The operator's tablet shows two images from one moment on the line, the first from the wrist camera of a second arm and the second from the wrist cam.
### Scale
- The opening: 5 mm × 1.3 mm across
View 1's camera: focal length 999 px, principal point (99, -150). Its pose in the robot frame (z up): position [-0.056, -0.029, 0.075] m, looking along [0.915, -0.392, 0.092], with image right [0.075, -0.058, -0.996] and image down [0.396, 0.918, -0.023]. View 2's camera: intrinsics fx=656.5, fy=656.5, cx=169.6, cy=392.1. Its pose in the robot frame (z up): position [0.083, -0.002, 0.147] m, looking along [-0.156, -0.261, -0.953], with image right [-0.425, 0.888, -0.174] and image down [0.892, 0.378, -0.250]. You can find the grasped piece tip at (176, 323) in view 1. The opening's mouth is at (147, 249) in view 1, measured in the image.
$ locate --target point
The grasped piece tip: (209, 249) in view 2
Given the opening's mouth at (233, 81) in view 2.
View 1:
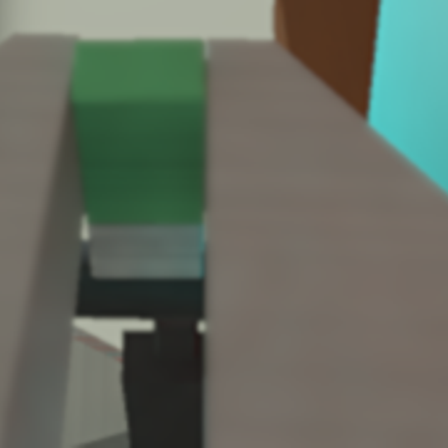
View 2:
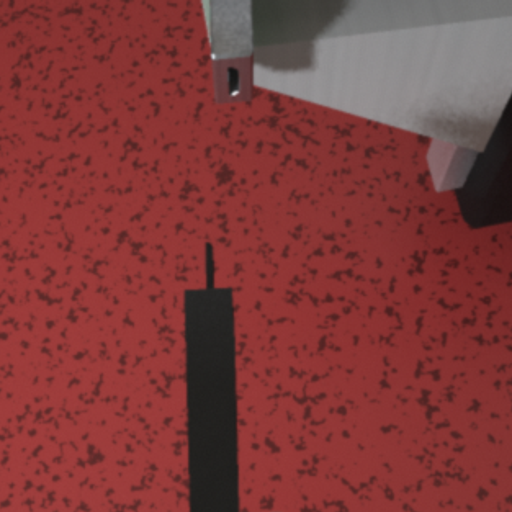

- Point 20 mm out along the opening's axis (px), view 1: (151, 355)
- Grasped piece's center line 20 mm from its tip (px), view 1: (176, 404)
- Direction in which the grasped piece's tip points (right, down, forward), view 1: [-0.05, -0.76, -0.65]
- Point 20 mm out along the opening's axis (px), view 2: (238, 226)
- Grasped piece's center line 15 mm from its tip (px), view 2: (212, 368)
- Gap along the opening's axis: 21.6 mm
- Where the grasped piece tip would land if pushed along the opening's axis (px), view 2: (205, 96)
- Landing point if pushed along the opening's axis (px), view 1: (175, 208)
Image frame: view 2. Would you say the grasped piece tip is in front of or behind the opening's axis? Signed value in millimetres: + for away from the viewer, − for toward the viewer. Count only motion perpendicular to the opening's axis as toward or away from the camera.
2.5
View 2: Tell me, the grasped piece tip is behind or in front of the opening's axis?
Behind
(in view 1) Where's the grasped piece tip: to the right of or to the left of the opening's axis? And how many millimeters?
2.4 mm right
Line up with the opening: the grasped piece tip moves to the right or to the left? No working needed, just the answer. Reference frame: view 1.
Left
